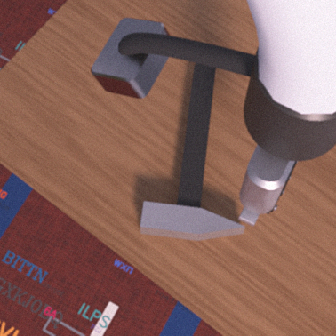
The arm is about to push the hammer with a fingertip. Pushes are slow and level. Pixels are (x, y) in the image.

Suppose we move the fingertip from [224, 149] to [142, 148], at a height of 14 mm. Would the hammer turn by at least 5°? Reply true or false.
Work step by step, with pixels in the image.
In the image, it goes mostly left.
The center of mass is at [184, 213].
The push's line passes above the center of mass.
Pushing left, above the center of mass, turns it counterclockwise.
Answer: true
